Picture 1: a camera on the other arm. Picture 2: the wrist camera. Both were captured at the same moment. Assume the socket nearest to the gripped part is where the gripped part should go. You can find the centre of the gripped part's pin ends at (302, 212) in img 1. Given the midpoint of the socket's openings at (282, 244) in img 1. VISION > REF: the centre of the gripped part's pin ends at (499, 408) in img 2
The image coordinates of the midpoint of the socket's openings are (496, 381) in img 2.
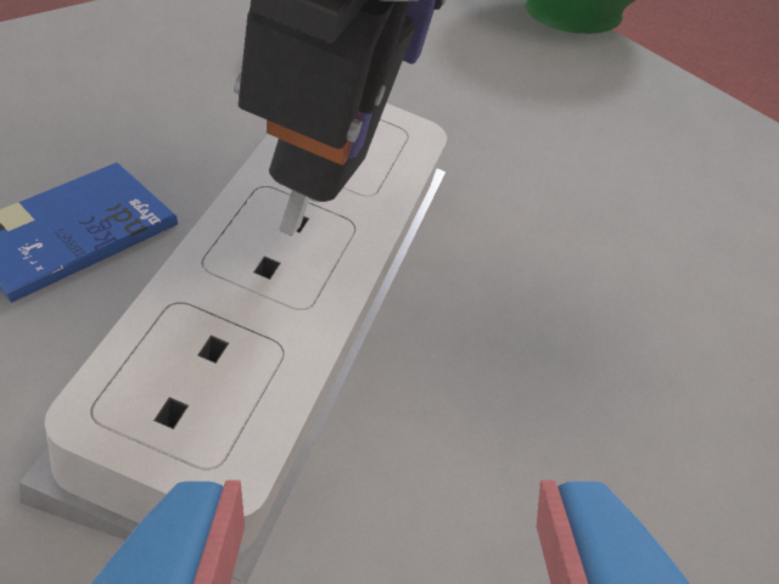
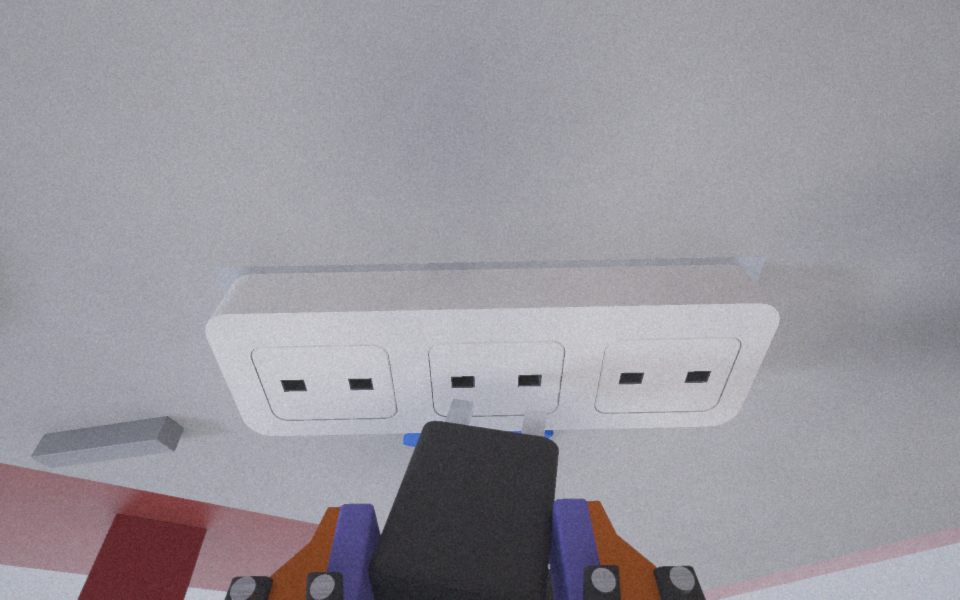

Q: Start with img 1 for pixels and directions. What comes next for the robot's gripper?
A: Tilt the gripped part's tail end 6° to the left and 11° nearer to the camera, pivoting on its tip. Shift the gripped part 3.9 mm to the left and 1.2 mm further from the camera. Then slide it straight in.

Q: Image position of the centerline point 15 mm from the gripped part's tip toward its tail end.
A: (318, 168)

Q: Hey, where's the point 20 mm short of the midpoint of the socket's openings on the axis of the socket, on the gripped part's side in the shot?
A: (292, 195)

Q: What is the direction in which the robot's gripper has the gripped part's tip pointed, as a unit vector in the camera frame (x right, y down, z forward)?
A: [-0.34, 0.75, 0.56]

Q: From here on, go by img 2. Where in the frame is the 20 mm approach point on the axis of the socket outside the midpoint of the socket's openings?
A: (499, 429)

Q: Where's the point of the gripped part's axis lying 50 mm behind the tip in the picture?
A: (461, 571)

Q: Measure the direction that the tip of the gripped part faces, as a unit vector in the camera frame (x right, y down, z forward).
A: [0.20, -0.55, 0.81]

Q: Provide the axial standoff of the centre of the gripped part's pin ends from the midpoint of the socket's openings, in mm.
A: 15.4 mm

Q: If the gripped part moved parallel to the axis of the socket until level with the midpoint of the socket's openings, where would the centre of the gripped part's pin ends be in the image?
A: (496, 372)

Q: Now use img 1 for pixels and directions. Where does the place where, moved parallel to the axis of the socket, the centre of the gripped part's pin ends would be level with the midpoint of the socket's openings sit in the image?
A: (294, 249)
